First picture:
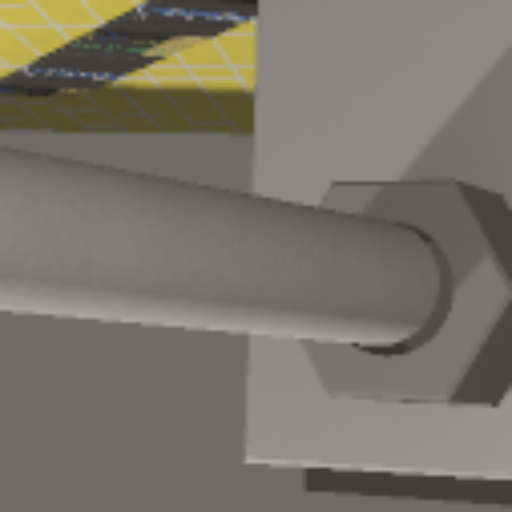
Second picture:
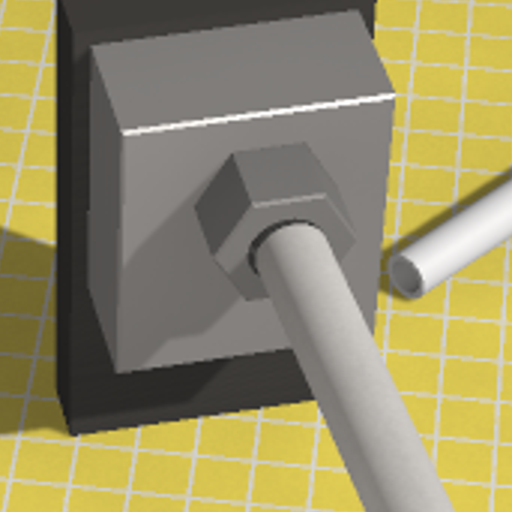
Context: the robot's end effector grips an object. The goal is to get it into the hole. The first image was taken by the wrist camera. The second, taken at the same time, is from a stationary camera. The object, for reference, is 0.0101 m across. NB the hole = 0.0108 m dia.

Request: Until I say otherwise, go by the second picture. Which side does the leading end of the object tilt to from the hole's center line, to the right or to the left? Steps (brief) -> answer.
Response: Leading end at (291, 253)
30 mm back along its center line: (360, 403)
If it were straight, that would be at (351, 407)
The difference has a component of 9.6 px to the right
At about 7.84 px/mm, that's 9.6 / 7.84 = 1.2 mm
Its back end leans asin(1.2 / 30) = 2° that way, so its leading end points to the left
Answer: Left
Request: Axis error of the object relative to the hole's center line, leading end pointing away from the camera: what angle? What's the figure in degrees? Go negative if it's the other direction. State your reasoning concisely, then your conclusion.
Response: If it were straight, the object would be seen about 45° from end-on
It's seen about 44° from end-on
Its back end leans 45 - 44 = 1° nearer to the camera, so its leading end points further from the camera
Answer: 1
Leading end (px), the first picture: (378, 282)
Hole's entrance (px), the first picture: (387, 288)
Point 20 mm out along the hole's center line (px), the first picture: (280, 267)
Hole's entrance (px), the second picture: (286, 249)
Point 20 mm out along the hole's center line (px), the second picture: (325, 350)
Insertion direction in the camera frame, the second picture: [-0.19, -0.67, 0.72]
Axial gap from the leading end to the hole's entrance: 0.4 mm
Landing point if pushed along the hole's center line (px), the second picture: (290, 251)
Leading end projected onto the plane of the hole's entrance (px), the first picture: (380, 283)
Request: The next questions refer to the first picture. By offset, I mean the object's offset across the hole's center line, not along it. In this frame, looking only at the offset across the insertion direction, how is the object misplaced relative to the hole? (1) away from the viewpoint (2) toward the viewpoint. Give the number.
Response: 1
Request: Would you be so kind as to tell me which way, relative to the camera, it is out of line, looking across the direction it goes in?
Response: Away from the camera
